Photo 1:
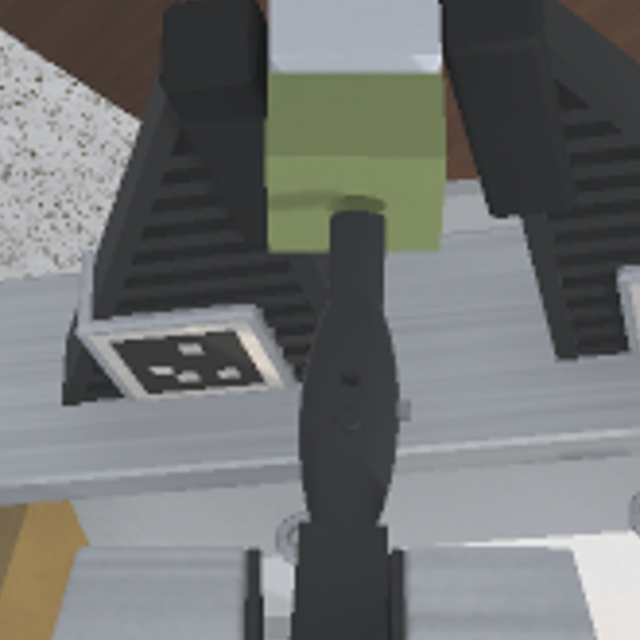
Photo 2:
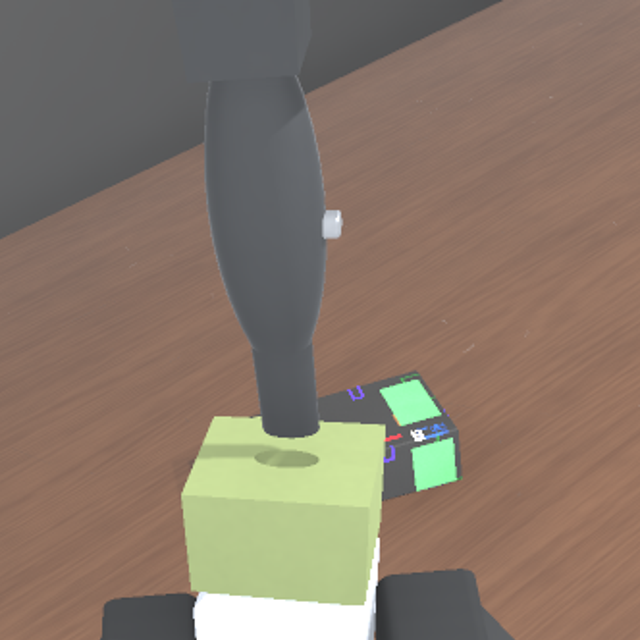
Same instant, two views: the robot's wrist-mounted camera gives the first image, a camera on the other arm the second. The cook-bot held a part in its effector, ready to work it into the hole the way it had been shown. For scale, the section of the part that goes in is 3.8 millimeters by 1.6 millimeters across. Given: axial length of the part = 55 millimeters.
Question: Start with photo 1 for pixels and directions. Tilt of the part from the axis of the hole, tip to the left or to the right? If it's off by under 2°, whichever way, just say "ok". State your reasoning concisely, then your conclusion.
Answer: Tip at [358, 216]
20 mm back along its center line: [345, 496]
If it were straight, that would be at [361, 470]
The difference has a component of 16.4 px to the left
At about 16.36 px/mm, that's 16.4 / 16.36 = 1.0 mm
Its rear end leans asin(1.0 / 20) = 3° that way, so its tip points to the right
Final answer: right
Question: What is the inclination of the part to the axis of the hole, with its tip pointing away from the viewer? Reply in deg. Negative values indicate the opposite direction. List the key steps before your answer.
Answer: Tip at [358, 216]
20 mm back along its center line: [345, 496]
If it were straight, that would be at [361, 470]
The difference has a component of 30.3 px away from the viewer
At about 8.83 px/mm, that's 30.3 / 8.83 = 3.4 mm
Its rear end leans asin(3.4 / 20) = 10° that way, so its tip points toward the viewer
Final answer: -10
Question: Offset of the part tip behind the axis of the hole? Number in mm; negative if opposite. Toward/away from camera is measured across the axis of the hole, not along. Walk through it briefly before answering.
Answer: Photo 1: tip at [358, 216], hole at [355, 206]
Photo 2: tip at [291, 430], hole at [286, 458]
Let g be the gap along the axis, d the offset away from photo 1's camera, and s the offset to the right in photo 1
s ≈ 0.2 mm
In photo 1 it looks 0.7 mm out along the axis: 0.76 g + 0.65 d = 0.7
In photo 2 it looks 1.8 mm out along the axis: 0.85 g - 0.52 d - 0.08 s = 1.8
Solving: g = 1.6 mm, d = -0.8 mm
Final answer: -0.8
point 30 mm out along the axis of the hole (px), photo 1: [359, 601]
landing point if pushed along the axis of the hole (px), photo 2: [291, 452]
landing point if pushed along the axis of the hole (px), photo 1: [358, 198]
